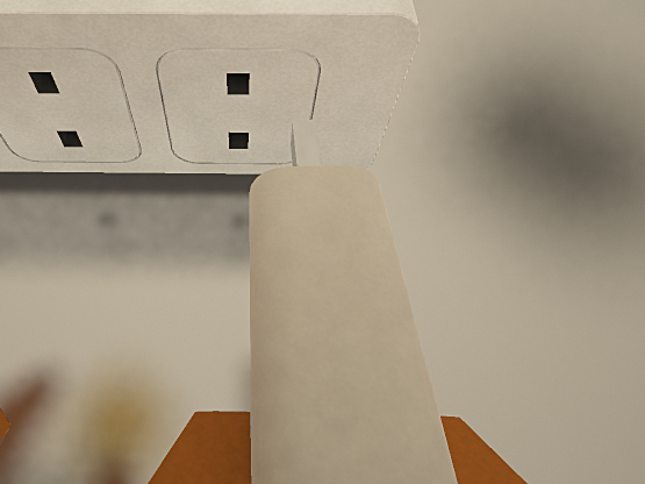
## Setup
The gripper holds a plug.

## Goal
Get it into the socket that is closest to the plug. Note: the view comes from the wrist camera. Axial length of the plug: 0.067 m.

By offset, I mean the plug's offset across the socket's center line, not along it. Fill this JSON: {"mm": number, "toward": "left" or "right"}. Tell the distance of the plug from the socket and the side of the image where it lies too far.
{"mm": 13.0, "toward": "right"}
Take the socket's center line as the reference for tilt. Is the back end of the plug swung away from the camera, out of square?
No
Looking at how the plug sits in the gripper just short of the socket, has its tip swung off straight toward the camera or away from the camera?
Its tip has swung 13° away from the camera.
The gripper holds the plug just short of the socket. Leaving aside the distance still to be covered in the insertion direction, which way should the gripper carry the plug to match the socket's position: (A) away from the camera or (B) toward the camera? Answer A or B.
A
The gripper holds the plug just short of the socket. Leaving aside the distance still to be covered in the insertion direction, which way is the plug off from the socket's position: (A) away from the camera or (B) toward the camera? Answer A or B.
B
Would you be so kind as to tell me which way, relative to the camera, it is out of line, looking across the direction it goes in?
Toward the camera
